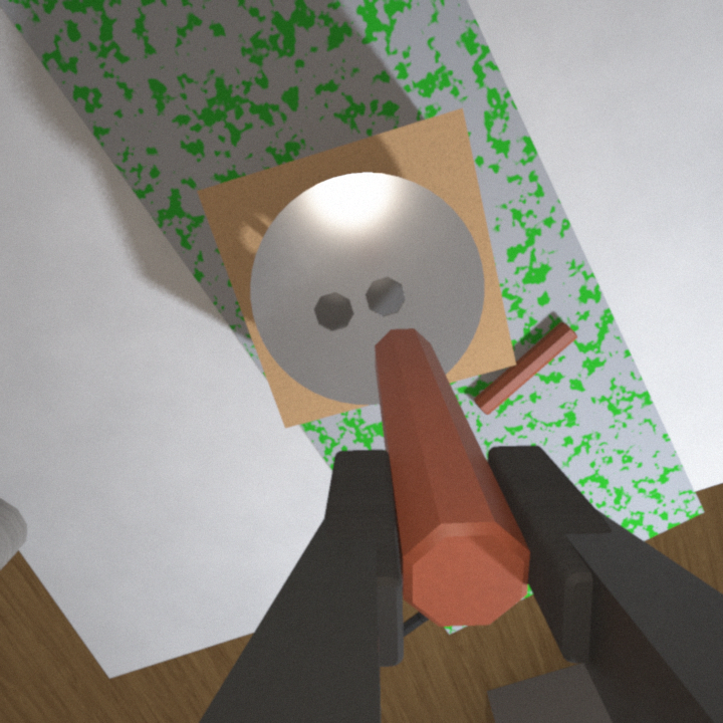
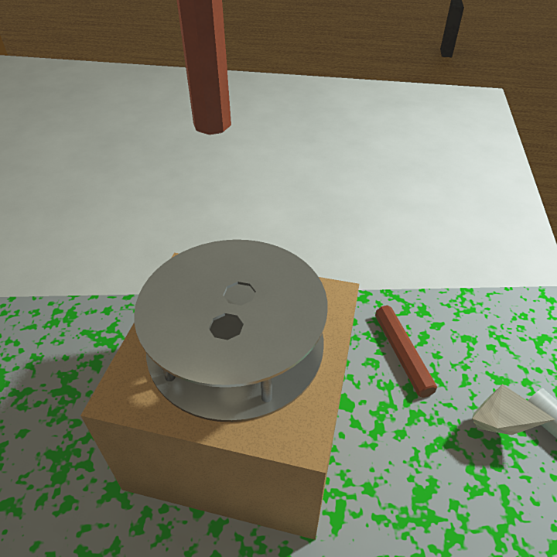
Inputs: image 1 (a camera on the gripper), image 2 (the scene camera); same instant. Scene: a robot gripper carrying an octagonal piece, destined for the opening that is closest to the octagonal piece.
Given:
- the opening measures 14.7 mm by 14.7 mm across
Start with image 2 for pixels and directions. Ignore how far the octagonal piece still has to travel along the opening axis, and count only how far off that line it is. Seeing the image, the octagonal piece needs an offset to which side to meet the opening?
The right
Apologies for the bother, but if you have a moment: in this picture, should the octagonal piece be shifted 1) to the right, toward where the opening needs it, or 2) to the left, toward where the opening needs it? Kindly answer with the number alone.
1
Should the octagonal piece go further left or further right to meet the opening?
right
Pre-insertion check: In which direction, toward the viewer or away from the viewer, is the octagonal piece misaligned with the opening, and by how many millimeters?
Away from the viewer, 1.4 mm
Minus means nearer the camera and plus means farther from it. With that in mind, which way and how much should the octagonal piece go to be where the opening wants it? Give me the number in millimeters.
-1.4 mm
